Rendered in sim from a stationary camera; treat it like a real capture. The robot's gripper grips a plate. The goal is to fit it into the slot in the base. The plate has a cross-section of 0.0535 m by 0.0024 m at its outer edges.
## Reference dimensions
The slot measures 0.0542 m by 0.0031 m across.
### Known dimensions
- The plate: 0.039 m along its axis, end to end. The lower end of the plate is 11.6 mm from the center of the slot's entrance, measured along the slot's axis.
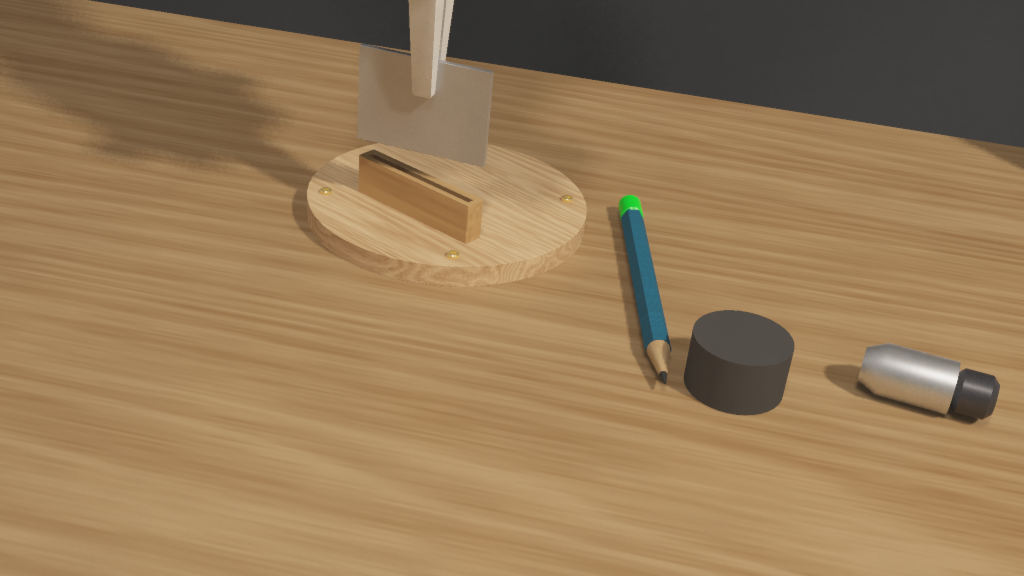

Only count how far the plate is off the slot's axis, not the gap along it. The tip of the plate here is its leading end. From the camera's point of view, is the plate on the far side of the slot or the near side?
The near side
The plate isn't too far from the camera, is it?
No, it isn't.
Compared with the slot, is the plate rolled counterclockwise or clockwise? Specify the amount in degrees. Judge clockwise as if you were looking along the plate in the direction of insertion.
counterclockwise, 20°
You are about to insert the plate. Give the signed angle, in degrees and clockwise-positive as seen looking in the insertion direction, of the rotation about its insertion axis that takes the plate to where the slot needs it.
+20°
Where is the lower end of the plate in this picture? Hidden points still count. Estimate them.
(420, 151)
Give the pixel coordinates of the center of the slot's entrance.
(419, 176)
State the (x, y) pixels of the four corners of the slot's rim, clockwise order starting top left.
(368, 155), (373, 153), (473, 199), (468, 201)
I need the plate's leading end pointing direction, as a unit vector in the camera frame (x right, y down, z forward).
[-0.09, 0.85, 0.51]
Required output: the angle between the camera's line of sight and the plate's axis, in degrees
65°
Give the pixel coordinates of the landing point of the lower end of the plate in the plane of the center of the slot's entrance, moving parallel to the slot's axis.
(419, 178)
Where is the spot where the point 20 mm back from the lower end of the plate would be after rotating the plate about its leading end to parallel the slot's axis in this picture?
(423, 103)
